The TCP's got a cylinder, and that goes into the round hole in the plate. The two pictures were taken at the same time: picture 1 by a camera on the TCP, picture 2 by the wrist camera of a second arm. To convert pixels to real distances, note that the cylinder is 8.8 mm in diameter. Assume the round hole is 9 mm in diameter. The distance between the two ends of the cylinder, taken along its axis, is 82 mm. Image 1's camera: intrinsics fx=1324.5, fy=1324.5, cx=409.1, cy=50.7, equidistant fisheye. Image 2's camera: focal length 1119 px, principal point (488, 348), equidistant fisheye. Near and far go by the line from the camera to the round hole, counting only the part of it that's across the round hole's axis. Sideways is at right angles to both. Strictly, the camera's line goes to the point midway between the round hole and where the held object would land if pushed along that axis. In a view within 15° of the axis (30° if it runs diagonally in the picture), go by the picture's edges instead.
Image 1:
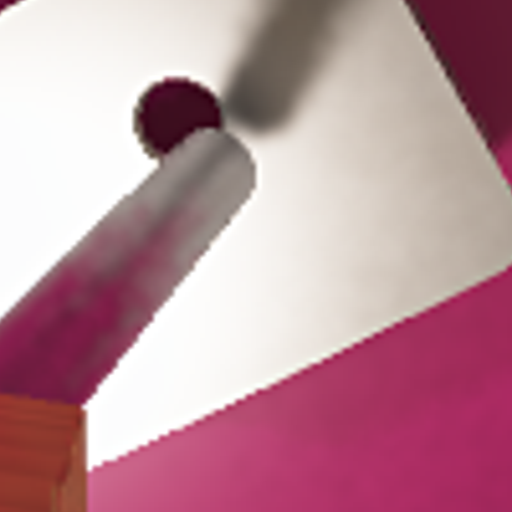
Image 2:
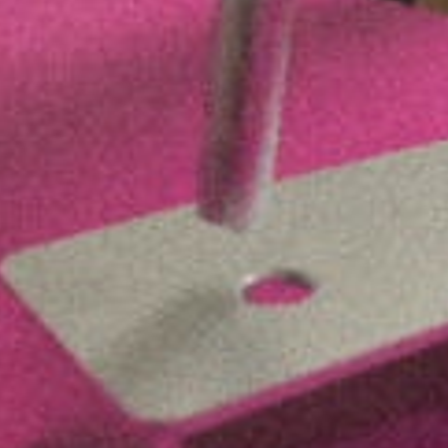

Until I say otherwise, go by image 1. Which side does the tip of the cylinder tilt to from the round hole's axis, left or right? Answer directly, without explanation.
right
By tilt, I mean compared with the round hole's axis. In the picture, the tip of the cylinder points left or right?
right
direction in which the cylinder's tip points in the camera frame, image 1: [0.16, -0.24, 0.96]
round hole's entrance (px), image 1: (179, 123)
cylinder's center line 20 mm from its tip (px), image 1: (149, 242)
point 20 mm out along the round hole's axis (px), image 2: (269, 128)
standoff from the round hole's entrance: 8 mm
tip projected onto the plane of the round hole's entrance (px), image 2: (234, 282)
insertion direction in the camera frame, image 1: [0.01, -0.25, 0.97]
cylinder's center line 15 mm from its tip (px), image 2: (242, 102)
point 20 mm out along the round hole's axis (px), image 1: (140, 189)
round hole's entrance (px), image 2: (277, 286)
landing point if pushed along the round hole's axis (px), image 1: (228, 142)
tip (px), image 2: (230, 222)
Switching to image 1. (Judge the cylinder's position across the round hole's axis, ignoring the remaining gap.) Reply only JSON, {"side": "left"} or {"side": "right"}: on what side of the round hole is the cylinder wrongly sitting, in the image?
{"side": "right"}
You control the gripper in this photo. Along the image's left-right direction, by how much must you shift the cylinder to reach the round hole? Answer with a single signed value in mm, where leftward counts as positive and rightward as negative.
+6 mm
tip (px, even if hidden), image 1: (217, 168)
